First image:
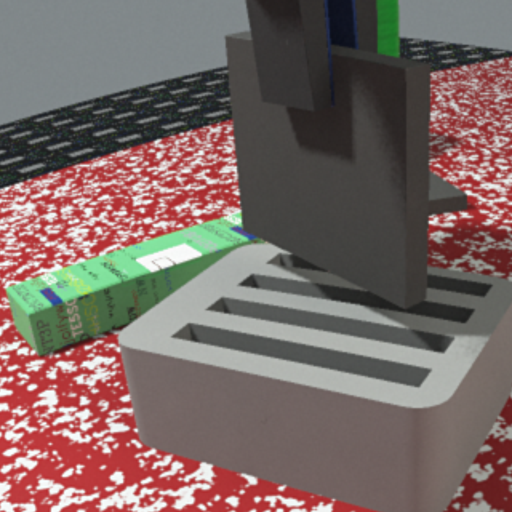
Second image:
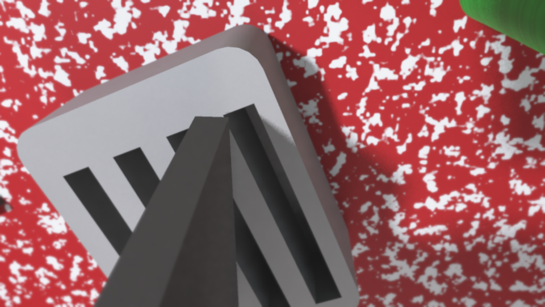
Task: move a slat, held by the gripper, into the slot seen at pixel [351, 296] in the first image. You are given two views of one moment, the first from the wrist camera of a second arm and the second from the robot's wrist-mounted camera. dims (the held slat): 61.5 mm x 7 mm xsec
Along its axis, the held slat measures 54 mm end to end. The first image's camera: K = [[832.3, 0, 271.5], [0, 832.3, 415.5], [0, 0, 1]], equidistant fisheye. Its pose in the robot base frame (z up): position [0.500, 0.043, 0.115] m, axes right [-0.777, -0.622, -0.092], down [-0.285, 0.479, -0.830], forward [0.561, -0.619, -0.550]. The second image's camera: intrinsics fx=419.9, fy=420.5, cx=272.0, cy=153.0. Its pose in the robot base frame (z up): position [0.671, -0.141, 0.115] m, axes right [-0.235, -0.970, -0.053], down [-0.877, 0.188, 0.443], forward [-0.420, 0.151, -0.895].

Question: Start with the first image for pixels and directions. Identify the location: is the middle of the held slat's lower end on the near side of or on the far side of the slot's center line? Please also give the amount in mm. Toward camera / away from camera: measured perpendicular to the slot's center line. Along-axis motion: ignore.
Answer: Far side, 3 mm

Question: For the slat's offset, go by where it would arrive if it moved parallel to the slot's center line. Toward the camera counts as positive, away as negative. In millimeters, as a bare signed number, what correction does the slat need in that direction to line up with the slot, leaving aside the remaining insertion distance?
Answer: 3
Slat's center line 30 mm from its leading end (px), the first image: [321, 146]
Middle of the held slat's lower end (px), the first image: [326, 261]

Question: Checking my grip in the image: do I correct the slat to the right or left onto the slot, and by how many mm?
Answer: Right, 6 mm

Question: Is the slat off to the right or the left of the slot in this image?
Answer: The left

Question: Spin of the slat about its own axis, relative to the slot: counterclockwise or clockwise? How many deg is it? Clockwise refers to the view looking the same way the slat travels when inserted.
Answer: Clockwise, 23°
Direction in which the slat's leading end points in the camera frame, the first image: [0.07, 0.80, 0.59]
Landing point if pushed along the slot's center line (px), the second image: [226, 213]
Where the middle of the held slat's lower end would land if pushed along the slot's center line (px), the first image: [328, 291]

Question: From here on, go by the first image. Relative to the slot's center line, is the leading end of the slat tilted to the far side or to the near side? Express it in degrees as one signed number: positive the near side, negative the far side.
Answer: -3

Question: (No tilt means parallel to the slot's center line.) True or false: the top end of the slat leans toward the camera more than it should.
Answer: True
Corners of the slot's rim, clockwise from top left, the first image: [236, 285], [252, 273], [475, 309], [465, 323]
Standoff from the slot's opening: 8 mm
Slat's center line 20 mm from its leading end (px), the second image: [203, 298]
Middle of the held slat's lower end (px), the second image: [220, 233]

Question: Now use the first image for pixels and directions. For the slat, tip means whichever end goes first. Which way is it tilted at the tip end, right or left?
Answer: left

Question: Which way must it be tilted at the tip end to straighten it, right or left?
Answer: right
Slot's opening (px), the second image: [235, 232]

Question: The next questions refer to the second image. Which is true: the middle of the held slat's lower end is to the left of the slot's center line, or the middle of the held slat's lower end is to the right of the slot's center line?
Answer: Left

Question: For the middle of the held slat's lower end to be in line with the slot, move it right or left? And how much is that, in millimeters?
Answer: Right, 4 mm
